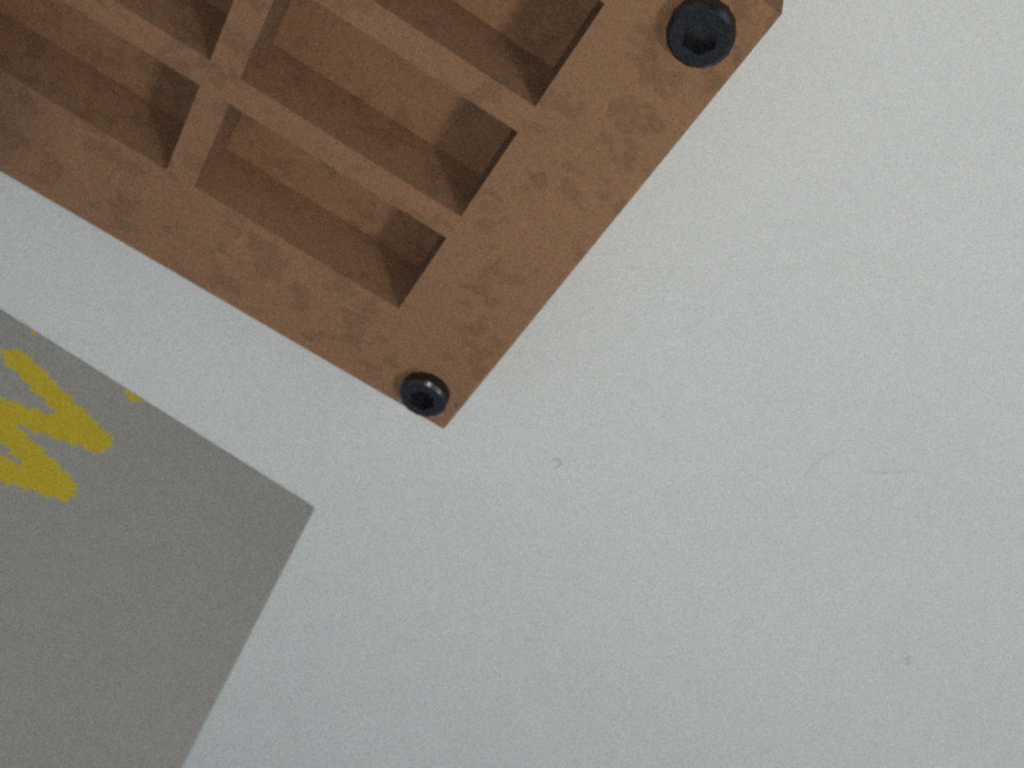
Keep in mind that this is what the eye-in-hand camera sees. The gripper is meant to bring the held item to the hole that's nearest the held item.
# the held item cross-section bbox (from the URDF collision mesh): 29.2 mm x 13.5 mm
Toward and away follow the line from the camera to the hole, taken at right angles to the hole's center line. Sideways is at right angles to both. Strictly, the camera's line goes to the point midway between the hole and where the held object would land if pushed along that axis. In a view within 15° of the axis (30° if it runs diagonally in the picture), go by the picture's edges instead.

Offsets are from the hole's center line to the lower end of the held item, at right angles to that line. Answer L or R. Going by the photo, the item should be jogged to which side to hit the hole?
R
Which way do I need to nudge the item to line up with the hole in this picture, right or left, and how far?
Right, 2 mm
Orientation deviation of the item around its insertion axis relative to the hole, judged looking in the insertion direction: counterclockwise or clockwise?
clockwise
